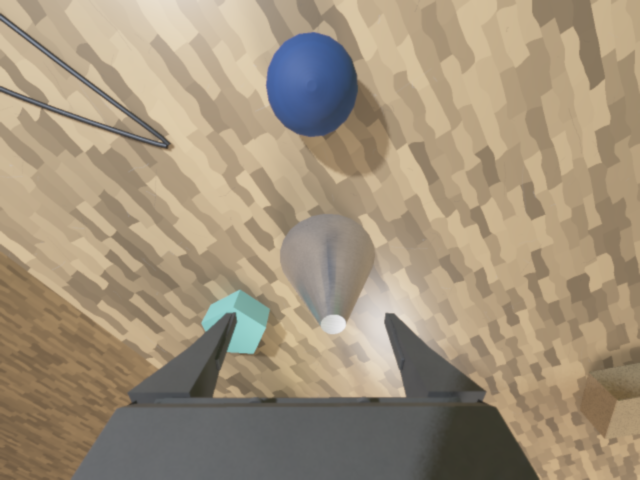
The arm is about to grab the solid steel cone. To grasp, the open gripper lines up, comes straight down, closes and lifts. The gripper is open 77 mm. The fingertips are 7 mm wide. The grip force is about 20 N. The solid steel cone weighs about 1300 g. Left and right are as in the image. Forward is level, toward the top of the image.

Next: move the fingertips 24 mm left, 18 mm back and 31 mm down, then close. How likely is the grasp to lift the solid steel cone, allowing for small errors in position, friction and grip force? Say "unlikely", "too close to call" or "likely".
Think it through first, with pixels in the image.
Open fingertips: (215, 305) and (334, 306)
Their height above the table: 64 mm
Way in: a finger hits the solid steel cone at (336, 319).
Answer: unlikely

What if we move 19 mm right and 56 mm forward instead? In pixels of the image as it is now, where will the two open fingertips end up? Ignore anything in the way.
(263, 215) and (439, 218)

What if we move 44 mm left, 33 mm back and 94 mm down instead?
(217, 273) and (305, 273)

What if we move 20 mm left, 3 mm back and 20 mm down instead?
(212, 298) and (343, 298)

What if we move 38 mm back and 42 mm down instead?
(258, 317) and (365, 317)

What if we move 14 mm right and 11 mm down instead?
(266, 302) and (404, 303)

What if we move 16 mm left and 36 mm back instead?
(217, 366) and (351, 366)

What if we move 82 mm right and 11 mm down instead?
(389, 301) and (524, 302)

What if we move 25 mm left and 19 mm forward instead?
(181, 286) and (338, 287)
